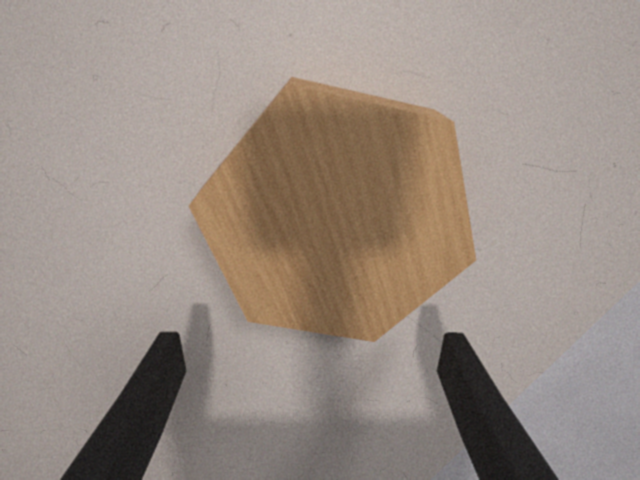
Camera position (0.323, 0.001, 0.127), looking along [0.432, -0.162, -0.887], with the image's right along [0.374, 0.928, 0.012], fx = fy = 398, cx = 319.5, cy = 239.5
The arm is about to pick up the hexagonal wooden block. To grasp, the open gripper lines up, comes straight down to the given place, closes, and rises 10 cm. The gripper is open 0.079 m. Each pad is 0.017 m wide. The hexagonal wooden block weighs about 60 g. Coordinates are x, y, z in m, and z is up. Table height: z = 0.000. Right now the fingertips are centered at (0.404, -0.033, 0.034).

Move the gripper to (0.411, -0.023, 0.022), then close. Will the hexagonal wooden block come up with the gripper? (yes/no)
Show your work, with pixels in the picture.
Open fingertips: (229, 333) and (462, 334)
Their height above the table: 0.022 m
Way in: clear.
Between the pads: nothing. They close 0.003 m short of it.
Answer: no

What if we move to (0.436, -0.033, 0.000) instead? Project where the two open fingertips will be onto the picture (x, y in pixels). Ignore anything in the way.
(247, 348) and (435, 348)
